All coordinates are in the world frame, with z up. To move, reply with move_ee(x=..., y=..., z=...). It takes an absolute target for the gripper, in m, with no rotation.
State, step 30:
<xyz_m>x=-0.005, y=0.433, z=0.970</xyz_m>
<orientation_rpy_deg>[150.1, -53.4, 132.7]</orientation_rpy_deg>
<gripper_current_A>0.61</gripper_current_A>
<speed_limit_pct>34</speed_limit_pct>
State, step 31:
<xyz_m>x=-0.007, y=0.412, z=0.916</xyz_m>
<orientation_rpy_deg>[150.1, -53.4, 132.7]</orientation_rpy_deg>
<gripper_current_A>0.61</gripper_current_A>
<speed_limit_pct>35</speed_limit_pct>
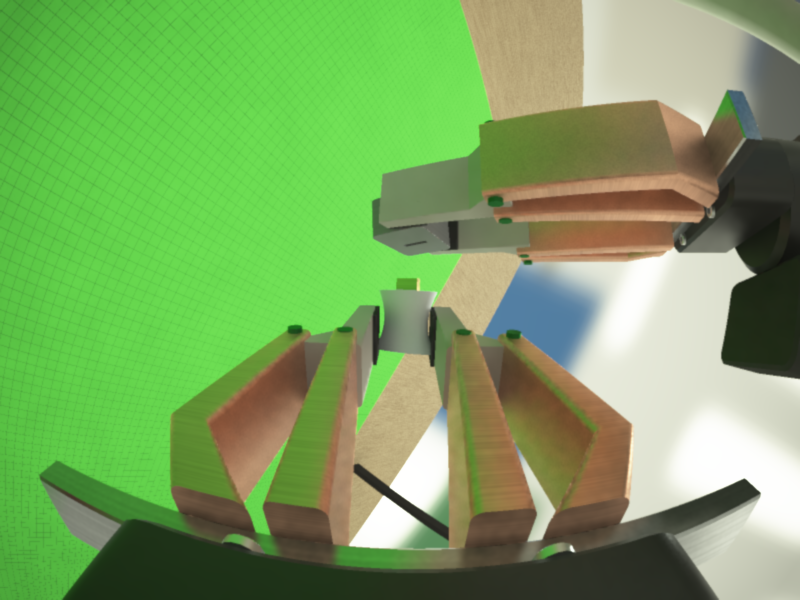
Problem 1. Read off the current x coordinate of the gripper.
-0.007

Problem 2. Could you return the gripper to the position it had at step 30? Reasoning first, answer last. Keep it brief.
Now at x=-0.007, y=0.412, z=0.916
Move by x=0.002, y=0.021, z=0.054
x: -0.007 + 0.002 = -0.005
y: 0.412 + 0.021 = 0.433
z: 0.916 + 0.054 = 0.970
Final answer: move_ee(x=-0.005, y=0.433, z=0.970)
